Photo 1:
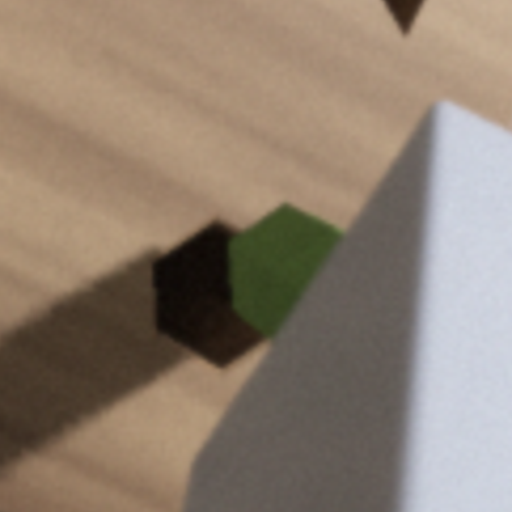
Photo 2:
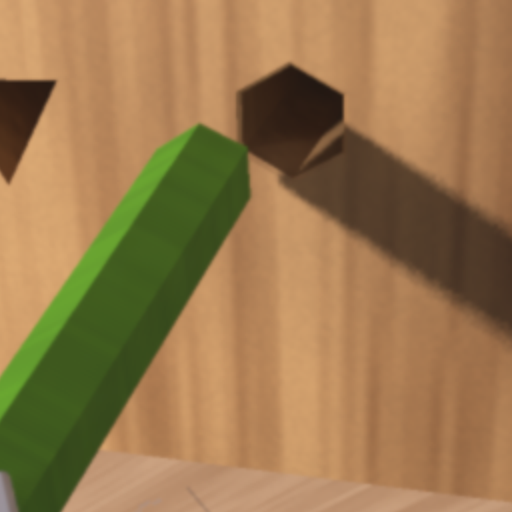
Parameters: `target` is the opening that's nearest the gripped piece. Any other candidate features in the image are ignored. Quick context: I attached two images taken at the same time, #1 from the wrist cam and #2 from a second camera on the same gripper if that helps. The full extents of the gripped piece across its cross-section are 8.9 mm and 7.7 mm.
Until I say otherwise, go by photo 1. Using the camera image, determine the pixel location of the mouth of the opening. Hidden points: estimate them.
(219, 296)

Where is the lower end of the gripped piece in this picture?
(289, 270)

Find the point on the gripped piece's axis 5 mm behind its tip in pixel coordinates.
(303, 279)

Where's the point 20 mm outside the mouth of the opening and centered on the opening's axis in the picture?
(282, 328)

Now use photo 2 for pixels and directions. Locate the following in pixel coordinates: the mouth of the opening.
(290, 124)

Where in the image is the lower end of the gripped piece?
(203, 172)

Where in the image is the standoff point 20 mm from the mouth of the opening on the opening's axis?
(210, 230)

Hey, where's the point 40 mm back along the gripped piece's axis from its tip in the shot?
(30, 442)

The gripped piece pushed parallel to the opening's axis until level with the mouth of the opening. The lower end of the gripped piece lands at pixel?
(250, 114)

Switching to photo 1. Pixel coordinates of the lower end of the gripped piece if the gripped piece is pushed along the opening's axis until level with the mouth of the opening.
(252, 255)

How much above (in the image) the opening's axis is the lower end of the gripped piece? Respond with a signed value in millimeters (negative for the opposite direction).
2.8

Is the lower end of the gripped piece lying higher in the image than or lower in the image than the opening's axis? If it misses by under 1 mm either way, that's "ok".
Higher

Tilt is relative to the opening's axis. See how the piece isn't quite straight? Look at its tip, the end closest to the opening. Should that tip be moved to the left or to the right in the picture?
Left

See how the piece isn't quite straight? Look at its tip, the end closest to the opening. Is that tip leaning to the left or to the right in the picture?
Right

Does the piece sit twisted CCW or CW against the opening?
It sits twisted 2° CCW.

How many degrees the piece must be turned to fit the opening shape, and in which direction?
2° clockwise

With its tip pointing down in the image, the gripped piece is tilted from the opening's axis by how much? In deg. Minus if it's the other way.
-1
